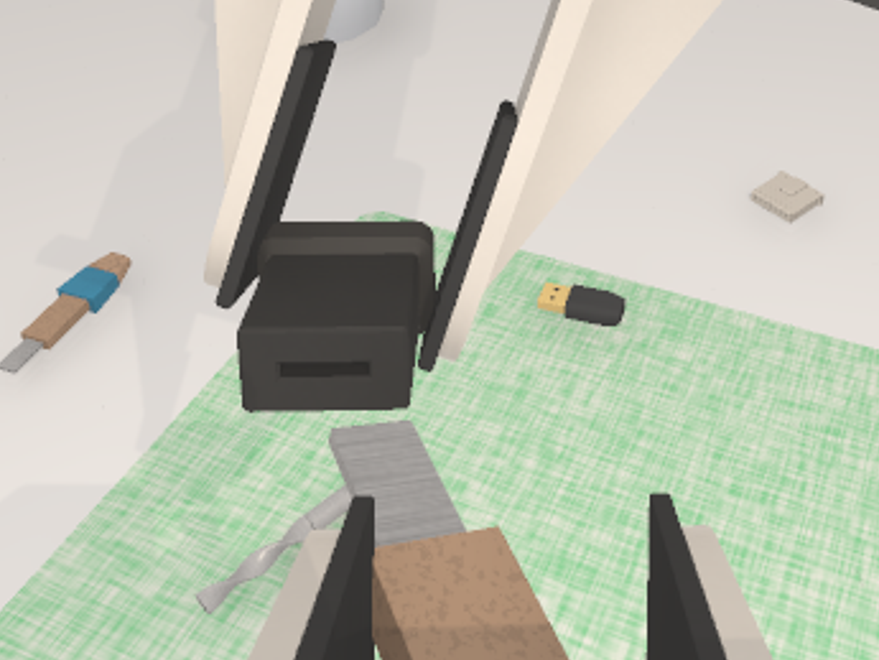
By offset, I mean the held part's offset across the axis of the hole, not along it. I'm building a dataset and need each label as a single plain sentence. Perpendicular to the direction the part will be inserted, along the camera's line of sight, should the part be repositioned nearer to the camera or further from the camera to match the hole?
It should be repositioned nearer to the camera.

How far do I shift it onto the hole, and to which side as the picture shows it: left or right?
5.5 mm to the left

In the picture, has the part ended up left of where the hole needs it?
No

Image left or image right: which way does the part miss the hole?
Image right

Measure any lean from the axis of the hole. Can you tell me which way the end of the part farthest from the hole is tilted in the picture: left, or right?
Right

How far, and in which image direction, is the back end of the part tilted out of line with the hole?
26.0° to the right

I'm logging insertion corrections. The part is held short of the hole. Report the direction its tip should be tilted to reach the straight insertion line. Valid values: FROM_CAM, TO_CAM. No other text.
FROM_CAM

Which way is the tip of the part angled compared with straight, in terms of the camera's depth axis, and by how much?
Toward the camera, 8.6°

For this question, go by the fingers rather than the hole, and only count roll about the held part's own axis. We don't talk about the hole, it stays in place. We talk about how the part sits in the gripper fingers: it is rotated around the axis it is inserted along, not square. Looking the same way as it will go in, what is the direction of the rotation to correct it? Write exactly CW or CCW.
CCW

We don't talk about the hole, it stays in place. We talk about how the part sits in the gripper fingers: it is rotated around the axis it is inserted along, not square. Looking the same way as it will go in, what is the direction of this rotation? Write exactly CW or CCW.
CW

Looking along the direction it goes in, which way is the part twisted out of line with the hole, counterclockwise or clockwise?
It's twisted 14.1° clockwise out of line.
